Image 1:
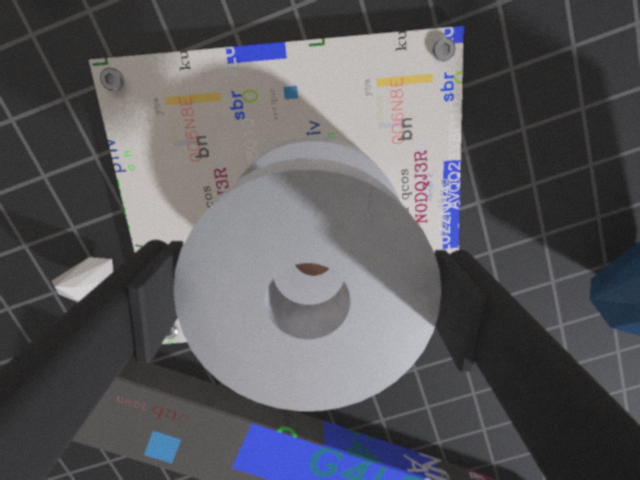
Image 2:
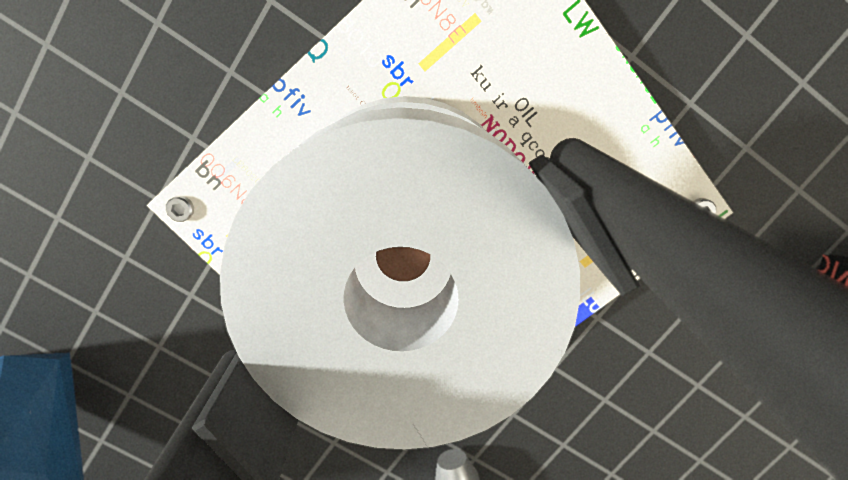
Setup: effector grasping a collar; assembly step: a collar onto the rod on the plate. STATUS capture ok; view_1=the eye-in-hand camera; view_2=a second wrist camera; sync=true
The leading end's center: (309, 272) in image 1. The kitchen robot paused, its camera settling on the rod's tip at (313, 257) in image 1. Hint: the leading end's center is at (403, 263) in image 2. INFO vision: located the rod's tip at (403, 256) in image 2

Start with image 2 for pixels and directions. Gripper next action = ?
It's lined up and straight, so slide it straight on.
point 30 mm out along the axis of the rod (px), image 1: (312, 320)
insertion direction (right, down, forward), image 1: [-0.01, -0.32, 0.95]
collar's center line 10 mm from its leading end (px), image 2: (401, 287)
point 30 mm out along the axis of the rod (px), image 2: (397, 338)
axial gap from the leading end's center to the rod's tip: 6.9 mm
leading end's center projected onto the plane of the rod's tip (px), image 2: (404, 249)
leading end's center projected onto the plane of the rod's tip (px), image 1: (309, 260)
